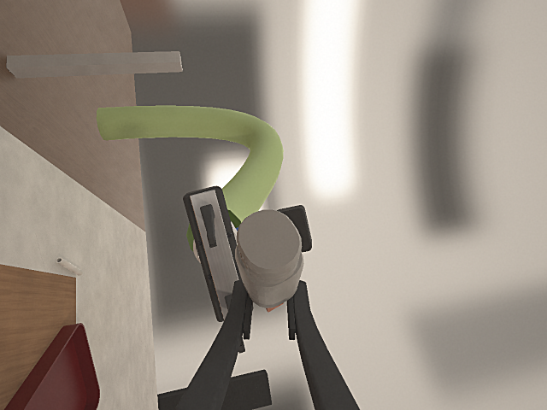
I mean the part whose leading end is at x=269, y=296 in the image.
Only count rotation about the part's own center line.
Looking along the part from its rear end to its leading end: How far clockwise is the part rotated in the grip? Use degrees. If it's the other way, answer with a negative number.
-30
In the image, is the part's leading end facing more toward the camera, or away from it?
Away
